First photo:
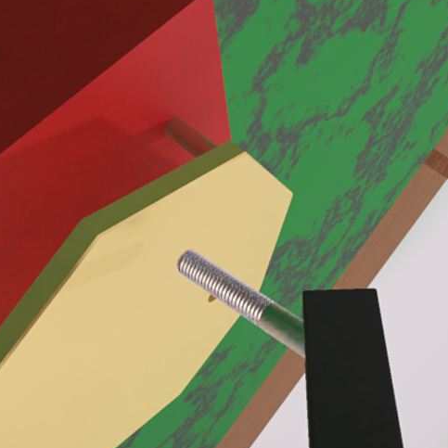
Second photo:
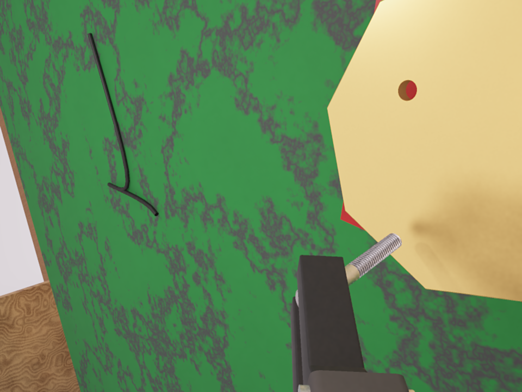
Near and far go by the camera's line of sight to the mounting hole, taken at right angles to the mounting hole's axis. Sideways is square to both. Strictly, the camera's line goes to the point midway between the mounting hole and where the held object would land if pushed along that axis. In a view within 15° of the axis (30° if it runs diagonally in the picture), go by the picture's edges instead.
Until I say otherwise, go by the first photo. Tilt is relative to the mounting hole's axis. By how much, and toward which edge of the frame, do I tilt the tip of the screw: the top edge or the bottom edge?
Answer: 5.9° toward the top edge
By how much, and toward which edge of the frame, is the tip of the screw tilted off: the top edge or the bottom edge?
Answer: 5.9° toward the bottom edge
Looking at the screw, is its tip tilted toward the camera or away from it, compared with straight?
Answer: away
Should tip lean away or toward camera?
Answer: toward
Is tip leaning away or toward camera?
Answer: away
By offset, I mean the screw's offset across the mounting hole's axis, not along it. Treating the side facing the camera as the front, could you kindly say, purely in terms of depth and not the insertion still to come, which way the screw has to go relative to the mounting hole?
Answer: Toward the back
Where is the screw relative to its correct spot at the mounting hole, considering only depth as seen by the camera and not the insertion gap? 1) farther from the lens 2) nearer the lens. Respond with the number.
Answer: 2
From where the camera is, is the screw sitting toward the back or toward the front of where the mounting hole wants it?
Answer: front
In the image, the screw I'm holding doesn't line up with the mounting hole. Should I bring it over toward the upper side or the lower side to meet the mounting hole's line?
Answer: lower
